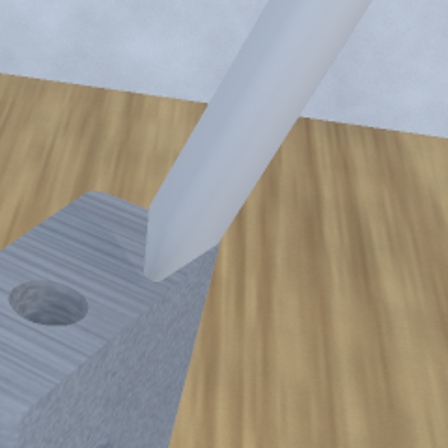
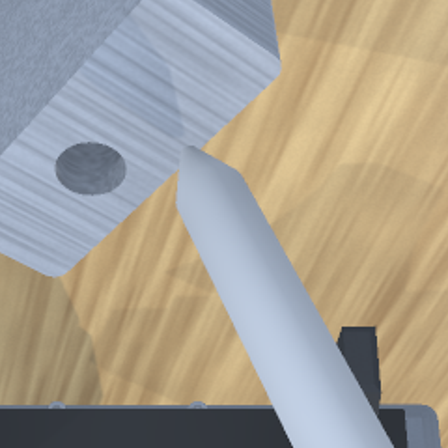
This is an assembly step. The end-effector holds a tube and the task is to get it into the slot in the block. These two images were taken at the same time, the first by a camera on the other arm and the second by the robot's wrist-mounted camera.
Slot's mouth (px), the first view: [48, 302]
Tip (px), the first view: [152, 276]
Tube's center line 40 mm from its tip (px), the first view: [298, 34]
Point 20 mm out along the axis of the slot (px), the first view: [67, 181]
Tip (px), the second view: [188, 152]
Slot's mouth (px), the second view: [90, 169]
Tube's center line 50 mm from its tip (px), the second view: [320, 404]
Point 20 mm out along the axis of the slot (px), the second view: [88, 261]
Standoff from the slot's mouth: 2 mm
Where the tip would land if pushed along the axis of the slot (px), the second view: [188, 143]
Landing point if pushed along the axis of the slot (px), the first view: [149, 288]

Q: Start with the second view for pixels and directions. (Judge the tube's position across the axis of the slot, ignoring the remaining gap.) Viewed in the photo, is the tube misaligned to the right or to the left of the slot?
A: Right

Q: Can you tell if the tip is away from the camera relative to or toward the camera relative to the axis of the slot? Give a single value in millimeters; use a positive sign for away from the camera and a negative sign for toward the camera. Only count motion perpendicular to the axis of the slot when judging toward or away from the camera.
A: -5

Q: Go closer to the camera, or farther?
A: Farther.

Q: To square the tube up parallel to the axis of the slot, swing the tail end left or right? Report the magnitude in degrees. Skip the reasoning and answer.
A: Left, 17.0°

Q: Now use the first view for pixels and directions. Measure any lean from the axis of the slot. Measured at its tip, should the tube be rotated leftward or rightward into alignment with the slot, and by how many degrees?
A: Rightward, 16.6°

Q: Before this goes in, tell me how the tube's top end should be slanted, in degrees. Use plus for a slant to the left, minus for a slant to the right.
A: +16.6°
